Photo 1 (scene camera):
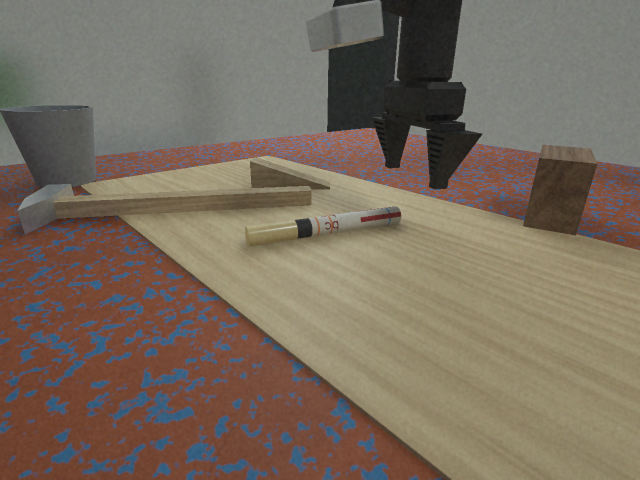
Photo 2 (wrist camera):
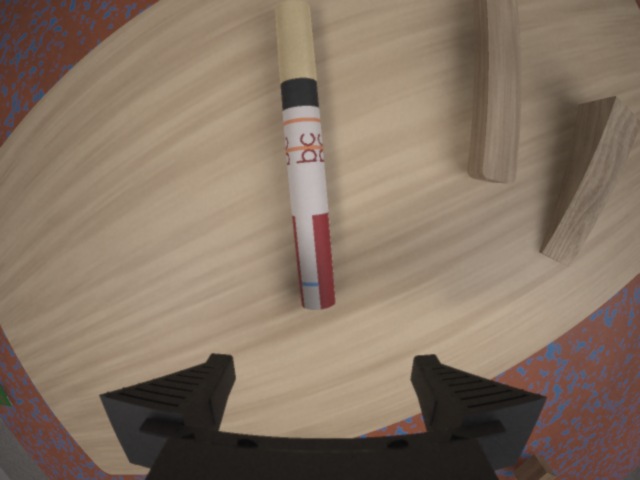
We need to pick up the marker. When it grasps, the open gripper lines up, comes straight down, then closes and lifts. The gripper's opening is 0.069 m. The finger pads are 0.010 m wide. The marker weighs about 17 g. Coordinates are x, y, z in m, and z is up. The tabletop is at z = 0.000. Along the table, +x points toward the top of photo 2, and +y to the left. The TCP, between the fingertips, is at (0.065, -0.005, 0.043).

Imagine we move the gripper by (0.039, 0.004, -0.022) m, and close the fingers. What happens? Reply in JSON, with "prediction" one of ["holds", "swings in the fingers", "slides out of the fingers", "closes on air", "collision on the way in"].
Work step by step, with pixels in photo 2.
Open fingertips: (232, 258) and (398, 259)
Their height above the table: 0.021 m
Way in: clear.
Between the pads: nothing. They close 0.005 m short of it.
Answer: {"prediction": "closes on air"}

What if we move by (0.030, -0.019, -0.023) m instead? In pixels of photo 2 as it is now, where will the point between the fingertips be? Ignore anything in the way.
(368, 278)

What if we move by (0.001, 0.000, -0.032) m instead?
(323, 330)
